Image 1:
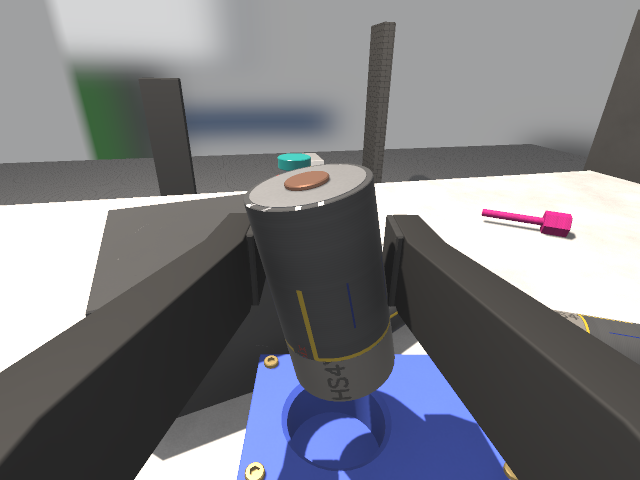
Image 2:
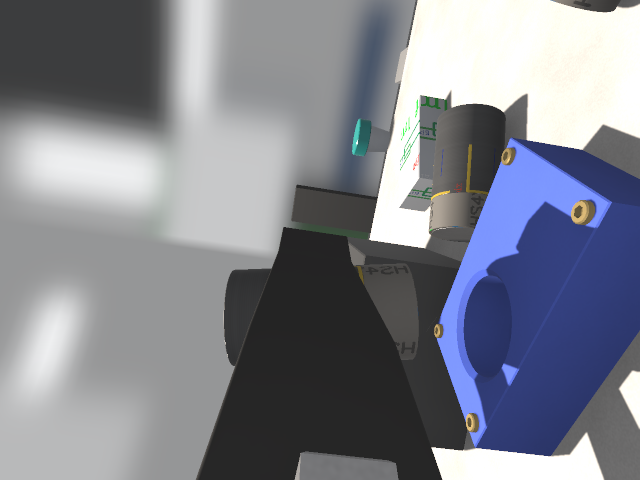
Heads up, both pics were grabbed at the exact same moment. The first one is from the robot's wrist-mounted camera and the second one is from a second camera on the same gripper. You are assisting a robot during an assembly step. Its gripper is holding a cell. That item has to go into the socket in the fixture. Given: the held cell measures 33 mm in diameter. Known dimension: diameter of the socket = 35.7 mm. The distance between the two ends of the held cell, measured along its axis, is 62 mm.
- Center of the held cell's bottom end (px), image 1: x=344, y=358
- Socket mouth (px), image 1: x=336, y=415
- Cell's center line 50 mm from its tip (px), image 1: x=315, y=222
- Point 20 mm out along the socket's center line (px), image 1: x=338, y=374
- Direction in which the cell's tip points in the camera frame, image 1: [0.18, 0.88, 0.45]
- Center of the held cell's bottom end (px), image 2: x=408, y=310
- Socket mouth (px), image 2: x=480, y=324
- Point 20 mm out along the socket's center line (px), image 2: x=426, y=316
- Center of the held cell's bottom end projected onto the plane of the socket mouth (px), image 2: x=482, y=320
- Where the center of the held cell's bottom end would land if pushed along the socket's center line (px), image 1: x=340, y=415
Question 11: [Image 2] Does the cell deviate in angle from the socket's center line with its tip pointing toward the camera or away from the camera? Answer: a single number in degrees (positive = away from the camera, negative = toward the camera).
-6
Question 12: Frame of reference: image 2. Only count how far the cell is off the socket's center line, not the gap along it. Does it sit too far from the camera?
No.
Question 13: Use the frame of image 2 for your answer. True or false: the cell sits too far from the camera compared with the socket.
False
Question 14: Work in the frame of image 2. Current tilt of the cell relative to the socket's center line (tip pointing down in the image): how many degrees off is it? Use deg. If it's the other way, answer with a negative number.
-10
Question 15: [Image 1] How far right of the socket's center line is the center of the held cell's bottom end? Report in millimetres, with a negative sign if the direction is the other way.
+1.7
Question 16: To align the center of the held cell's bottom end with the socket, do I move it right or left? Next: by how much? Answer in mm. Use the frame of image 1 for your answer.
Left, 1.7 mm
